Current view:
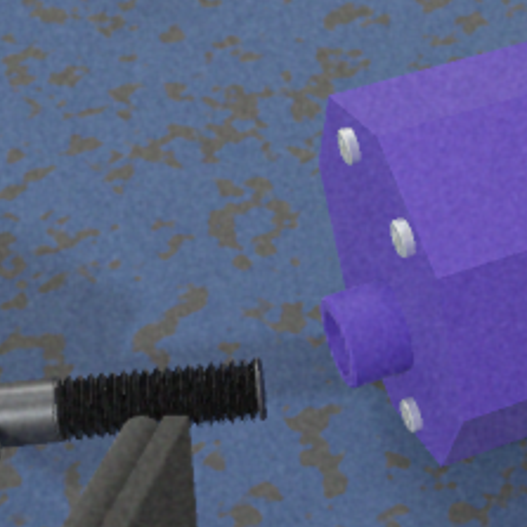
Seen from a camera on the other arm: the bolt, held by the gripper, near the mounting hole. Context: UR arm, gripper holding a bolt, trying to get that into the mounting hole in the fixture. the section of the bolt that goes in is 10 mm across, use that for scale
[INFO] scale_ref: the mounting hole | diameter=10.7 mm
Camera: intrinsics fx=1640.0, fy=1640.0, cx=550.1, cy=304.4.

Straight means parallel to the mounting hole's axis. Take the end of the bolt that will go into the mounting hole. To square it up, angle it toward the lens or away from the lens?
Away from the lens
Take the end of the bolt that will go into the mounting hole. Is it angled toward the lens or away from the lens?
Toward the lens
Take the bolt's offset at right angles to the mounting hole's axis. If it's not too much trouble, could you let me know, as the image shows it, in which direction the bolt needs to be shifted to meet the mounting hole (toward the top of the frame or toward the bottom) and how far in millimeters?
Toward the top of the frame, 3.1 mm
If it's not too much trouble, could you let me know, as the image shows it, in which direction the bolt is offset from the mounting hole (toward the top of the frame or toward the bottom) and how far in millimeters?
Toward the bottom of the frame, 3.1 mm
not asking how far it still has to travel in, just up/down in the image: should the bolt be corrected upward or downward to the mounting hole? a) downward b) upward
b
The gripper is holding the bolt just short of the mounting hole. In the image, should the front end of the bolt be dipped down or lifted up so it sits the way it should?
up
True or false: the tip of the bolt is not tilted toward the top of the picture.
True
